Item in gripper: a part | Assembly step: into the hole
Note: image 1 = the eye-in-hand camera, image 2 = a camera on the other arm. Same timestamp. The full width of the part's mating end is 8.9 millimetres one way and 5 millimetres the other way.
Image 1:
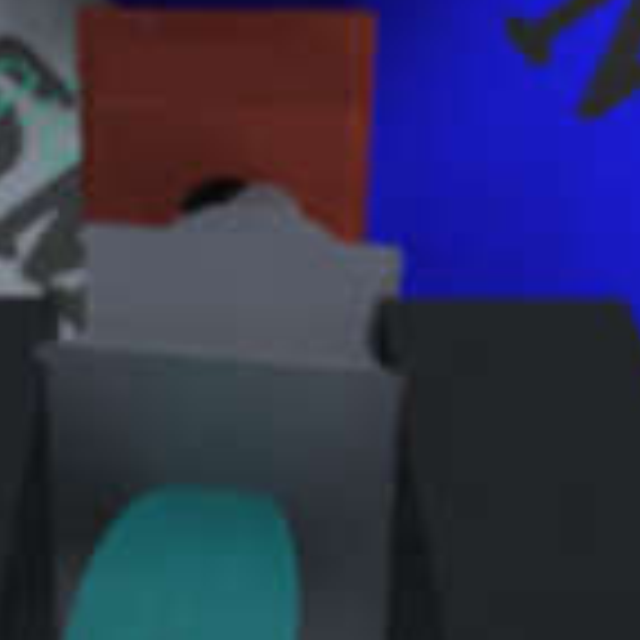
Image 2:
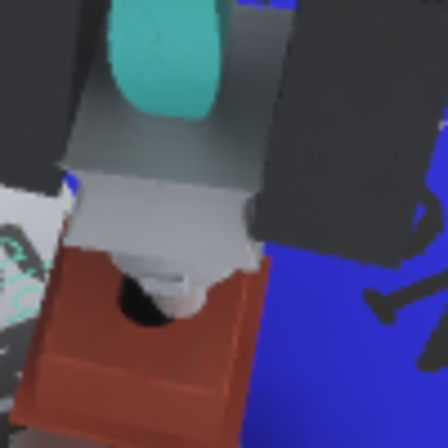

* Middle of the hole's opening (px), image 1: [225, 238]
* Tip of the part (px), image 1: [264, 237]
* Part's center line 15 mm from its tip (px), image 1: [241, 388]
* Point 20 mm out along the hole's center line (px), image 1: [225, 467]
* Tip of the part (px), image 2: [182, 283]
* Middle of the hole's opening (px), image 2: [153, 284]
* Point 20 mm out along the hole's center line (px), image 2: [173, 152]
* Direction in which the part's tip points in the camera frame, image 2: [0.09, 0.74, 0.66]
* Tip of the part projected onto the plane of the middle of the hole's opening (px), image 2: [182, 286]
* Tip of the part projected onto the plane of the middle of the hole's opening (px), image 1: [264, 232]
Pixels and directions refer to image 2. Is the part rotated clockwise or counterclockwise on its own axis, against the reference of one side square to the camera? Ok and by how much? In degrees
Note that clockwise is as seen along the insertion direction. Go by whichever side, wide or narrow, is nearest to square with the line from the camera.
10 deg clockwise
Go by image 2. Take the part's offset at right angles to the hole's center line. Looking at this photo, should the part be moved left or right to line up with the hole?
It should be moved left.
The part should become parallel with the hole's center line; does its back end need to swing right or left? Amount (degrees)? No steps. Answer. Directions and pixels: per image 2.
7 deg right
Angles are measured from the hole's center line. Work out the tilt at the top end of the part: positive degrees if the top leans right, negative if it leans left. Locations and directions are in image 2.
-7°
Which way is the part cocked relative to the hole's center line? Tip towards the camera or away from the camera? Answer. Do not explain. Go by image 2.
Towards
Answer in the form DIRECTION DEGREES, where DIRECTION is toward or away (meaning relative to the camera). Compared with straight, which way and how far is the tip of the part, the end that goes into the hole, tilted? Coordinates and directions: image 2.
toward 3
